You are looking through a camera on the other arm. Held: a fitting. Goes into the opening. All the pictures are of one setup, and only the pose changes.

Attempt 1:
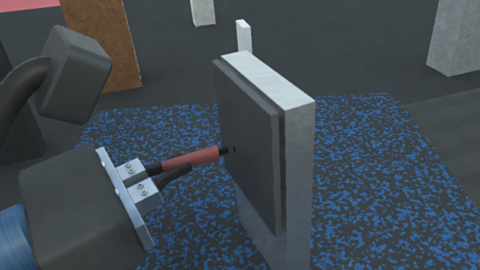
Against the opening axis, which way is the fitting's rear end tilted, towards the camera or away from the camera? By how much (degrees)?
away, 5°
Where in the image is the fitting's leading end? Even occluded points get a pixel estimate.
(228, 149)
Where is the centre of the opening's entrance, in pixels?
(234, 149)
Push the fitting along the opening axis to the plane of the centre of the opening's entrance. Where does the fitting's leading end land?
(234, 147)
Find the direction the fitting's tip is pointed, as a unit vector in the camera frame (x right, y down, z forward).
[0.92, -0.24, 0.31]

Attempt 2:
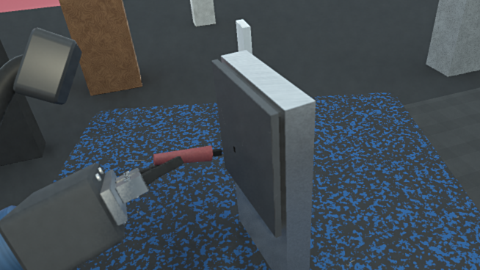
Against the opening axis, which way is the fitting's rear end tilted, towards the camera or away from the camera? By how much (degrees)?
towards, 2°
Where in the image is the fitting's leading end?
(221, 152)
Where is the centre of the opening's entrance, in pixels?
(234, 149)
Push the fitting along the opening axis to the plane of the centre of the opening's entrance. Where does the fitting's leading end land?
(233, 147)
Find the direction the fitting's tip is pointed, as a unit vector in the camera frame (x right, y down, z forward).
[0.91, -0.09, 0.42]

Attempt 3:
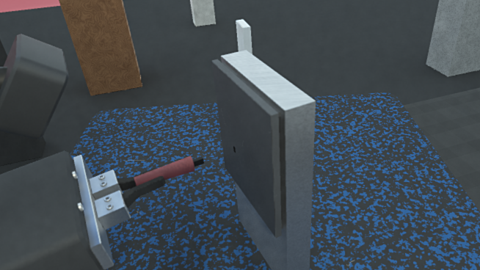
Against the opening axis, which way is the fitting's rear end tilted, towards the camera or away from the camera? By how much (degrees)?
0°
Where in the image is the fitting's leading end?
(203, 160)
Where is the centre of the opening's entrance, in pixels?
(234, 149)
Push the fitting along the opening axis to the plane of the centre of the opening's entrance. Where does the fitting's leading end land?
(234, 149)
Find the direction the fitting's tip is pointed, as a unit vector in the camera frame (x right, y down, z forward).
[0.87, -0.29, 0.39]

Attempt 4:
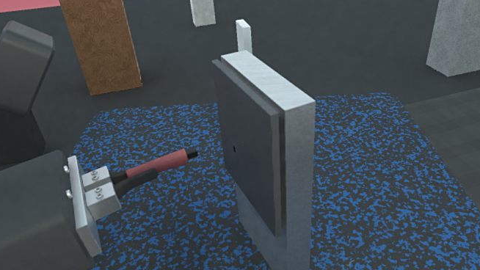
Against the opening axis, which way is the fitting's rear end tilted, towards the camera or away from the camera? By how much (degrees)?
away, 3°
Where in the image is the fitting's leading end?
(197, 152)
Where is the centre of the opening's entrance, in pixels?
(234, 149)
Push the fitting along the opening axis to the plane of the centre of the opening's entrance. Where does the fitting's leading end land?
(233, 140)
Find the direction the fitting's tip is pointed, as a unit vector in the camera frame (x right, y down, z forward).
[0.89, -0.30, 0.34]

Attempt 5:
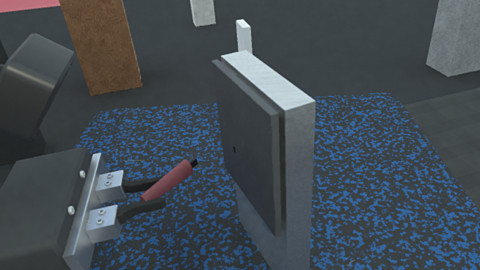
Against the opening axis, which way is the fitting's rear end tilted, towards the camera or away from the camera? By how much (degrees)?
towards, 21°
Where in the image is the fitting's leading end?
(196, 160)
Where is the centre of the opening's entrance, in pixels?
(234, 149)
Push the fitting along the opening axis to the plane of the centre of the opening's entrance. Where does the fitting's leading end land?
(233, 148)
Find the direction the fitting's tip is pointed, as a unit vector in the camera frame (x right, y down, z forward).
[0.57, -0.49, 0.66]

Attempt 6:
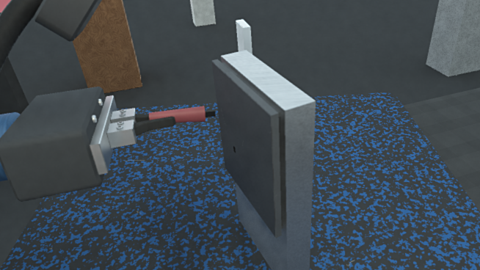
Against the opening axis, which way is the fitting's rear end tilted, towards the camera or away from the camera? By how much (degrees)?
away, 8°
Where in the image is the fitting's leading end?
(215, 113)
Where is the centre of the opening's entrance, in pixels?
(234, 149)
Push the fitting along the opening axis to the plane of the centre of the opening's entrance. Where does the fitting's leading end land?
(218, 112)
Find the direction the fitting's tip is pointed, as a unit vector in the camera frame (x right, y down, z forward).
[0.96, -0.09, 0.26]

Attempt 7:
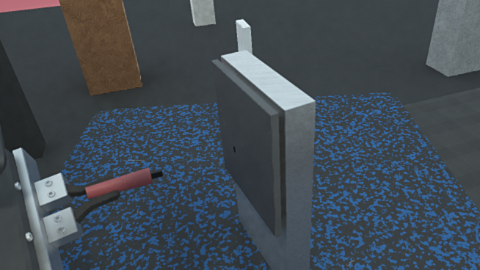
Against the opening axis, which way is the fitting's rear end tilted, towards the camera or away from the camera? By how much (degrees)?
towards, 1°
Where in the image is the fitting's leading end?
(162, 172)
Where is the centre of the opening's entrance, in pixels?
(234, 149)
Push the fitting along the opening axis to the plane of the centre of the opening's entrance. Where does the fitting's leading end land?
(234, 148)
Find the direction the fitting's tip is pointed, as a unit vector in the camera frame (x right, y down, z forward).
[0.88, -0.24, 0.41]

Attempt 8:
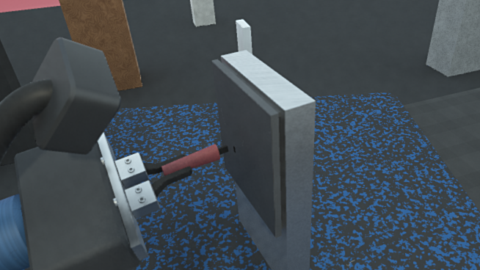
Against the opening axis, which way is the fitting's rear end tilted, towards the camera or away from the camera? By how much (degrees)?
away, 1°
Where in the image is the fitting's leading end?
(227, 148)
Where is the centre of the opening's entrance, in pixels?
(234, 149)
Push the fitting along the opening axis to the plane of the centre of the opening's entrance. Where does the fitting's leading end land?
(234, 145)
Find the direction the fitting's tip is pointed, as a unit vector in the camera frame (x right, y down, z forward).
[0.87, -0.33, 0.37]
